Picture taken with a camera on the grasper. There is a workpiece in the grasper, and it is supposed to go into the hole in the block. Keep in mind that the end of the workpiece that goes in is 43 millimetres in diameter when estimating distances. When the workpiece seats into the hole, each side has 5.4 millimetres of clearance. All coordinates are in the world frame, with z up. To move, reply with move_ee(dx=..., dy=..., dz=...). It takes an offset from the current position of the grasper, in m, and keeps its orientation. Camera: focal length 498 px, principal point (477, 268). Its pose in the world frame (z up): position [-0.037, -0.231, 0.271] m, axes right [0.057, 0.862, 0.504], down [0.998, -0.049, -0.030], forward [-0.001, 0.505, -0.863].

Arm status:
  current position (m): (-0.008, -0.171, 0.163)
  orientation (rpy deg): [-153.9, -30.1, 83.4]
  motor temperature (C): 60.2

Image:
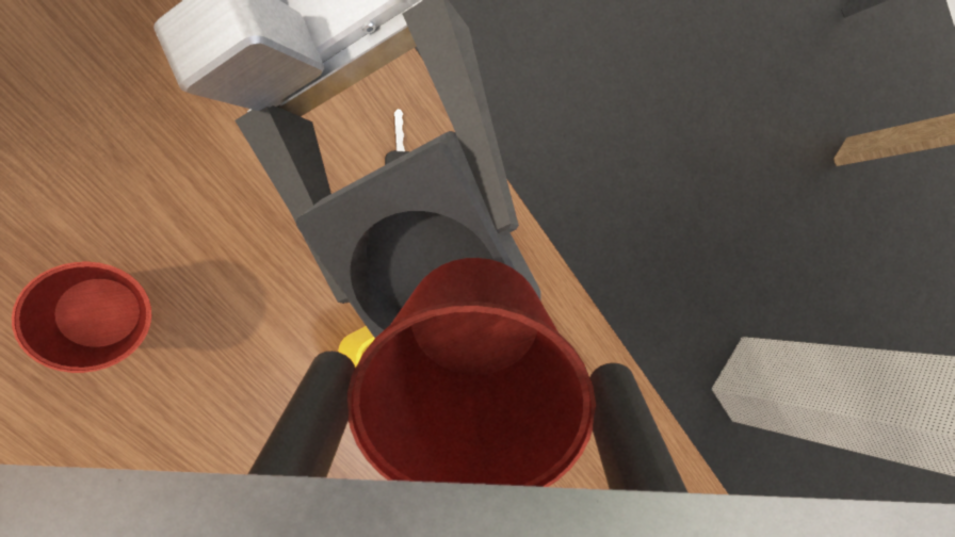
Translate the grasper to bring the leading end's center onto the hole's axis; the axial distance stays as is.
move_ee(dx=-0.005, dy=-0.017, dz=-0.011)
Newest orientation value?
[-153.9, -30.1, 83.4]
